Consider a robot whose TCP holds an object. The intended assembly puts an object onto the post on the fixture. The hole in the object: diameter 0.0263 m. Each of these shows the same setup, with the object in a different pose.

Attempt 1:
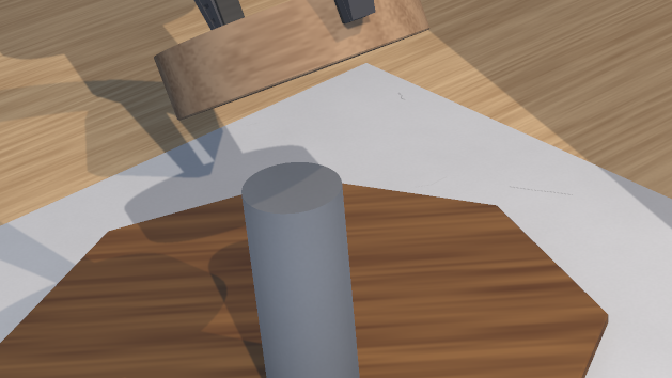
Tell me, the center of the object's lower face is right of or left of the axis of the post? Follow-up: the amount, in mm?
right, 5 mm
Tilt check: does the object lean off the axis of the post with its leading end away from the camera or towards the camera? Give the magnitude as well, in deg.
towards, 27 deg
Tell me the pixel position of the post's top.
[291, 187]
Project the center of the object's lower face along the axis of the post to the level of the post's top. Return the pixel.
[315, 178]
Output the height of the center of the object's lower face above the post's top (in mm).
24 mm

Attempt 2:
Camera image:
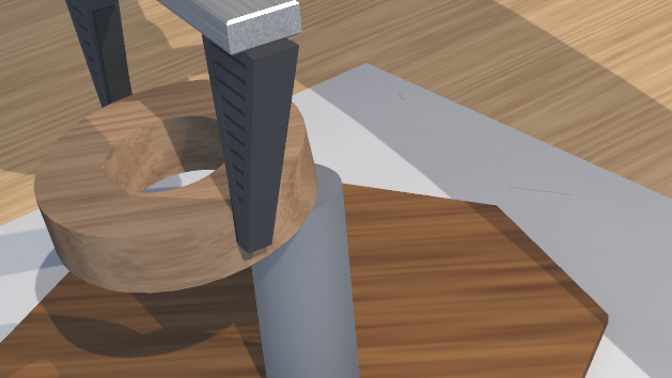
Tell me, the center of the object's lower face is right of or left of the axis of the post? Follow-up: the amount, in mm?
left, 22 mm
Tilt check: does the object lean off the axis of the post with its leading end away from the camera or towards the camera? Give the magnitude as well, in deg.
away, 3 deg
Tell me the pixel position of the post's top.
[291, 187]
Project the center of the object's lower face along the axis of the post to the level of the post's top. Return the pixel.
[189, 224]
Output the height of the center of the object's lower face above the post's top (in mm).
4 mm

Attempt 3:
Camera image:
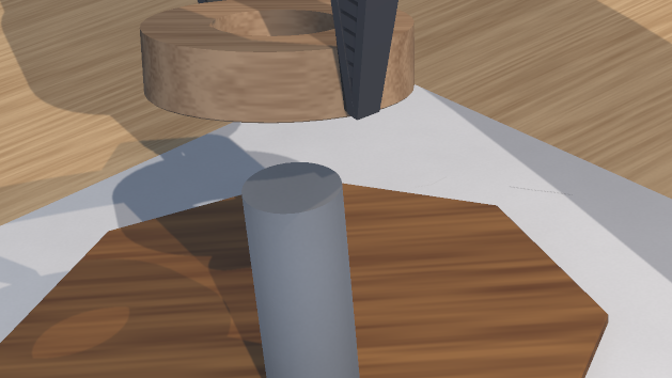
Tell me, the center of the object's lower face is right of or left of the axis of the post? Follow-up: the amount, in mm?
0 mm
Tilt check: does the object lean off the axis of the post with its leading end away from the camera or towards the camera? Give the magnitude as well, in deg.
towards, 13 deg
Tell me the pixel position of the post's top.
[291, 187]
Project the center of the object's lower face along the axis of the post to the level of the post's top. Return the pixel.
[291, 184]
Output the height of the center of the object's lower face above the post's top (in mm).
23 mm

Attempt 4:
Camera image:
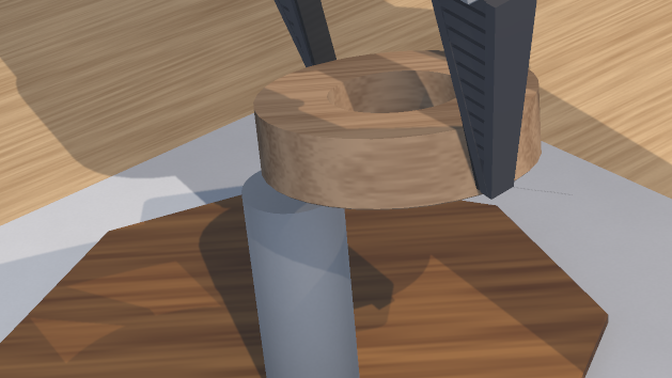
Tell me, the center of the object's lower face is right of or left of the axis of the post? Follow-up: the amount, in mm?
right, 23 mm
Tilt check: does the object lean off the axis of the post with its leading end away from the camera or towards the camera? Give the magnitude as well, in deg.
towards, 10 deg
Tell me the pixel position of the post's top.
[291, 187]
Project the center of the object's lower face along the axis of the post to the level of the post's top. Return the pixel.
[405, 227]
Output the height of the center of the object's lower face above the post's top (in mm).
16 mm

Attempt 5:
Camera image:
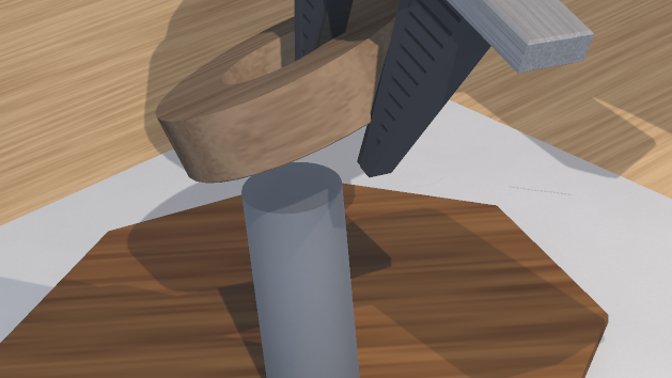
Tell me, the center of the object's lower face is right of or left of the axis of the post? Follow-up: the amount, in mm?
right, 6 mm
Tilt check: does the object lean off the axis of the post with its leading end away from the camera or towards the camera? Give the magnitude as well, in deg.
towards, 13 deg
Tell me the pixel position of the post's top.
[291, 187]
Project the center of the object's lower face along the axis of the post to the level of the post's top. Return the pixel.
[321, 210]
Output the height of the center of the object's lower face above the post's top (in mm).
23 mm

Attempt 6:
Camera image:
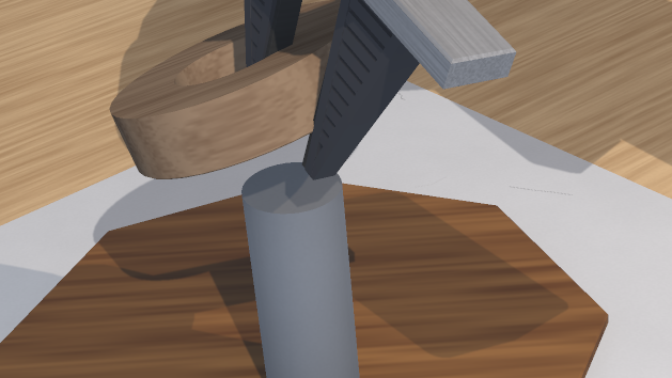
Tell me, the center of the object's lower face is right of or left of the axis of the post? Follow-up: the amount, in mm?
left, 5 mm
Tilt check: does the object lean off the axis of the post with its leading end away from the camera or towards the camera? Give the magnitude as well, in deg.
towards, 12 deg
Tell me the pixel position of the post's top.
[291, 187]
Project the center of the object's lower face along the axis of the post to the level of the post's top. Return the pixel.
[268, 185]
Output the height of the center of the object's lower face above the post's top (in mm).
17 mm
